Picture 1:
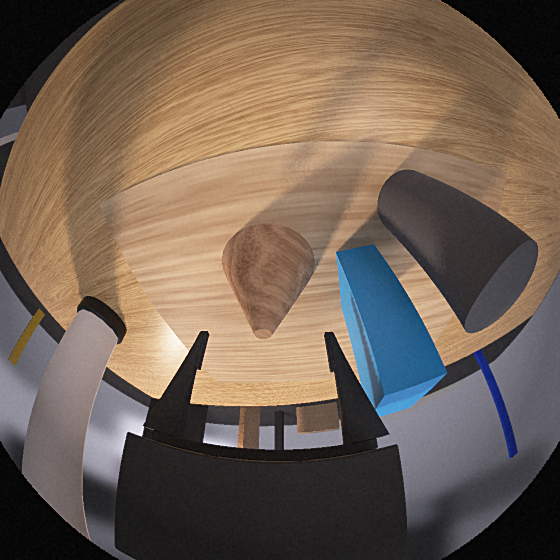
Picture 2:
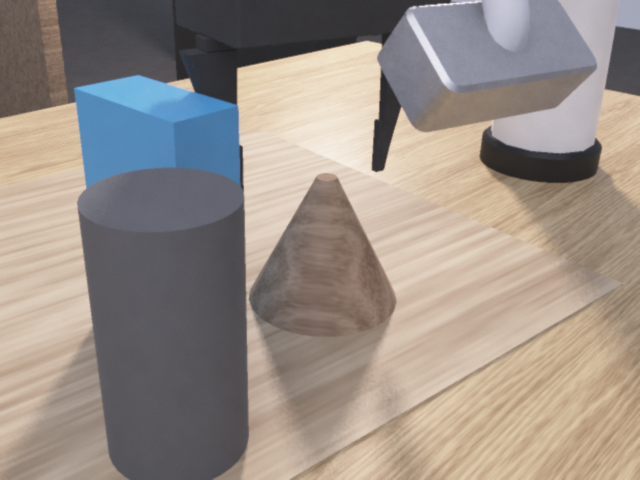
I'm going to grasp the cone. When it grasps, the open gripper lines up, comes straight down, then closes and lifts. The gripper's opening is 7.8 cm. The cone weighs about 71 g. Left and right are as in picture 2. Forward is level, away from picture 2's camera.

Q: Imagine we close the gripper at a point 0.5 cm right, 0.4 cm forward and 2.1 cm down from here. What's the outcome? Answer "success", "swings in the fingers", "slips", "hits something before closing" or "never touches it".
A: slips
